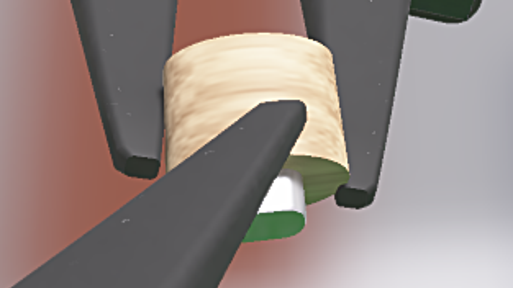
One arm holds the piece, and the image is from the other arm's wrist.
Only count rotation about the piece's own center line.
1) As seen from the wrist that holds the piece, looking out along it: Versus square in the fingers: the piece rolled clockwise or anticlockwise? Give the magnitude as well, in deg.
13 deg clockwise
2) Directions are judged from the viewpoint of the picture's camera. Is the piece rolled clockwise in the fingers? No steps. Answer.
no
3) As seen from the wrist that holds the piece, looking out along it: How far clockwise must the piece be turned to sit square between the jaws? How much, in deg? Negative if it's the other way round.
-13
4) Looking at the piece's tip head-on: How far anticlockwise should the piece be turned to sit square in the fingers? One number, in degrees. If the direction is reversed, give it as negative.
-13
